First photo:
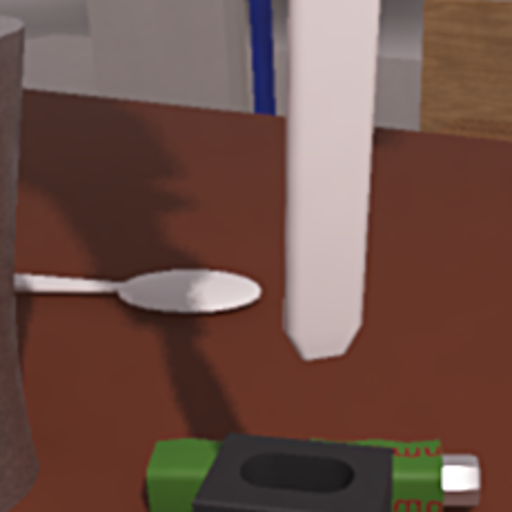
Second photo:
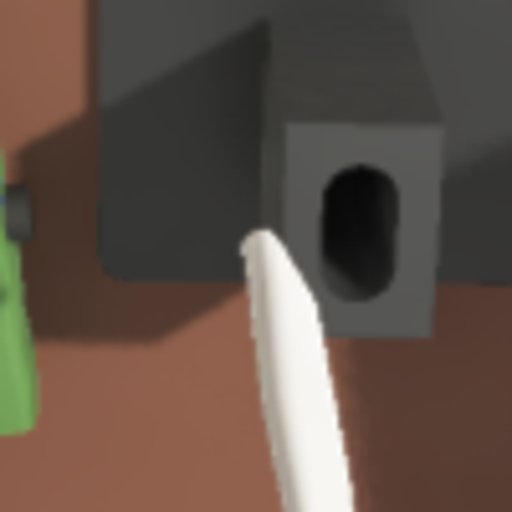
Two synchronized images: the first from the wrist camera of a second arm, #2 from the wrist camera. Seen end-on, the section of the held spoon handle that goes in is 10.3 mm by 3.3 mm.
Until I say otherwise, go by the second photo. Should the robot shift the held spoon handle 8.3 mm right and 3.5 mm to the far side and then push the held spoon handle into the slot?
Not yet. Swing the held spoon handle's back end 2.5 deg to the far side, pivoting on its leading end. Turn it 30.9 deg clockwise, as seen from its back end. Then make that move, and guide it straight in.
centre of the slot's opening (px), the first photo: (296, 472)
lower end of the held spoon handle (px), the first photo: (322, 353)
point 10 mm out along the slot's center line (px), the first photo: (294, 404)
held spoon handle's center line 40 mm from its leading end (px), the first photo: (333, 30)
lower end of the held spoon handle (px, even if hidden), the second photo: (277, 263)
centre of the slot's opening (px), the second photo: (359, 234)
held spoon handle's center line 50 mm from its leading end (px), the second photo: (312, 483)
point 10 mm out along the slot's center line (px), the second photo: (367, 272)
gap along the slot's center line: 12.7 mm
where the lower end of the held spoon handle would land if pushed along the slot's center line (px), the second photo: (271, 215)
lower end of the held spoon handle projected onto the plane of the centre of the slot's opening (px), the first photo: (323, 436)
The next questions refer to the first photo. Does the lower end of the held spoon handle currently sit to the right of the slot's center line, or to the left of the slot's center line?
right
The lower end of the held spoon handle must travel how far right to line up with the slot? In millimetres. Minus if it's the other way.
-3.6
